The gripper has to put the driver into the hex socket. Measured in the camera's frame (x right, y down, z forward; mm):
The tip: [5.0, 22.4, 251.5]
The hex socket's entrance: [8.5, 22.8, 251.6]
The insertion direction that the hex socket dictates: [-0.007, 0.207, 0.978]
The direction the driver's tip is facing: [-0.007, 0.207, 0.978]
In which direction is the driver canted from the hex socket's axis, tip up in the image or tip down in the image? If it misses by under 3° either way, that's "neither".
neither

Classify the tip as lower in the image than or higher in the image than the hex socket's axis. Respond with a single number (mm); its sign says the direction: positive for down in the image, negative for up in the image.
-0.3

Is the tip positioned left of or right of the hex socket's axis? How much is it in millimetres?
left, 3.4 mm
